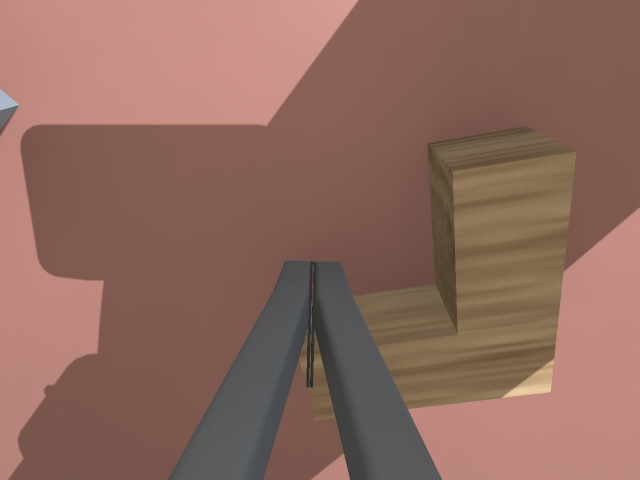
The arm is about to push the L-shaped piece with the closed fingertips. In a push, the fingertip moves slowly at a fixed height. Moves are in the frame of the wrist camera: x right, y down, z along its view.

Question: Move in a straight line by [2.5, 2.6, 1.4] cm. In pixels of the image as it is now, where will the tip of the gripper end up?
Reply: [386, 354]

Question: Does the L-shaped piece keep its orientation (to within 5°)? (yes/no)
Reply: no
